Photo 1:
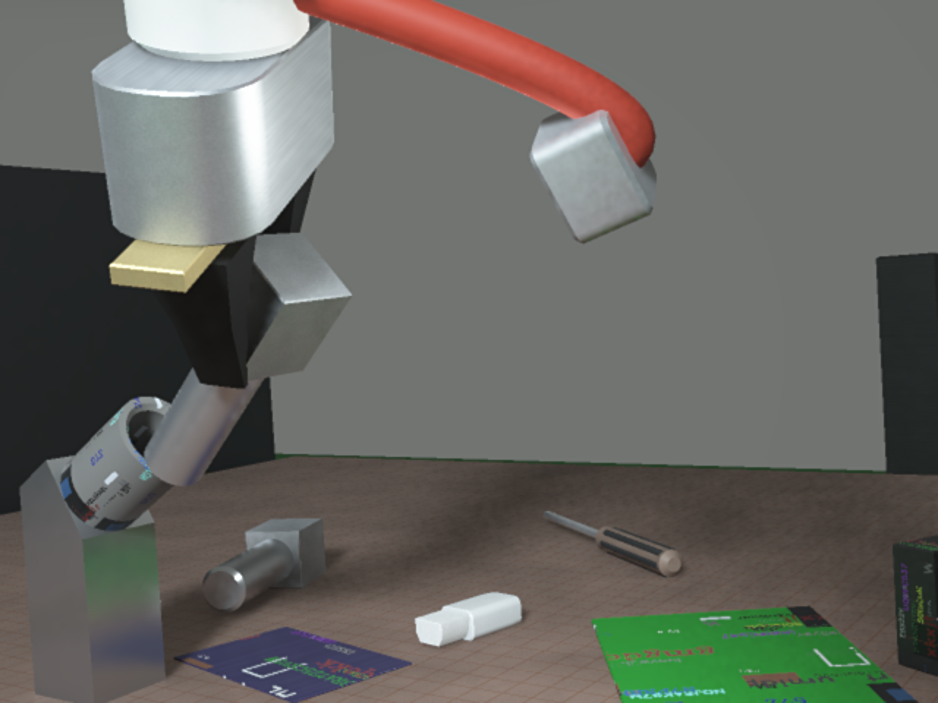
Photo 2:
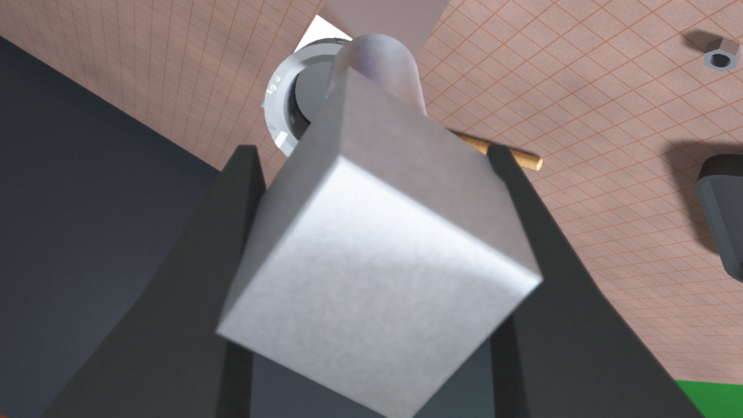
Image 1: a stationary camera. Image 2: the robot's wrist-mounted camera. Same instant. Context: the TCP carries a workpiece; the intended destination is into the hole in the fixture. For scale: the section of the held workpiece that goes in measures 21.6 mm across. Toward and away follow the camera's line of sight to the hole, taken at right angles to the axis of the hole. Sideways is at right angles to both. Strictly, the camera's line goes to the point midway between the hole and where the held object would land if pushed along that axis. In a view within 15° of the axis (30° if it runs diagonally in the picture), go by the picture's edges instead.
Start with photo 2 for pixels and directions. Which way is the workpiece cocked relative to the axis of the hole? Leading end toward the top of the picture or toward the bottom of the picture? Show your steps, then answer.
Leading end at (373, 75)
50 mm back along its center line: (374, 157)
If it were straight, that would be at (381, 101)
The difference has a component of 56.7 px toward the bottom of the picture
At about 5.57 px/mm, that's 56.7 / 5.57 = 10.2 mm
Its tail end leans asin(10.2 / 50) = 12° that way, so its leading end points toward the top of the picture
=> Up
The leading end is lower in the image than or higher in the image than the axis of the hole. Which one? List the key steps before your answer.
Leading end at (373, 75), hole at (328, 109)
Gap along the axis ≈ 3.7 mm
Pushed straight in, it lands at (373, 74)
Its miss has a component of 34.9 px toward the top of the picture
Scale that way ≈ 3.99 px/mm
Offset = 34.9 / 3.99 = 8.7 mm
=> Higher
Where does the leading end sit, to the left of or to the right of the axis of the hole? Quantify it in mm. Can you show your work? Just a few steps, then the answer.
Leading end at (373, 75), hole at (328, 109)
Gap along the axis ≈ 3.7 mm
Pushed straight in, it lands at (373, 74)
Its miss has a component of 45.1 px to the right
Scale that way ≈ 3.95 px/mm
Offset = 45.1 / 3.95 = 11.4 mm
=> 11.4 mm right
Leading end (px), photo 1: (172, 465)
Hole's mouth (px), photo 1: (160, 435)
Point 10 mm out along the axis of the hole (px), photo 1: (175, 421)
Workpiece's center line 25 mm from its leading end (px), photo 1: (200, 417)
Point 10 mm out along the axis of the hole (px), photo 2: (327, 115)
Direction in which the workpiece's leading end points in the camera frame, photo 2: [0.00, -0.47, 0.88]
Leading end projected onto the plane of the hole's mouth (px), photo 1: (166, 470)
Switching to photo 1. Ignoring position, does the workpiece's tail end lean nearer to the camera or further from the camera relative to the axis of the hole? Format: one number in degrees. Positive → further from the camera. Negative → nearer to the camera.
0
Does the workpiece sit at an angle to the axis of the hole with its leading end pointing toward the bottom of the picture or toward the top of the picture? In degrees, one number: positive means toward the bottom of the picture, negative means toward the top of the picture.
12
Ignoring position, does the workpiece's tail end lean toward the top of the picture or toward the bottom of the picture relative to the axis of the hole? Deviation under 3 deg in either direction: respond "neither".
Up
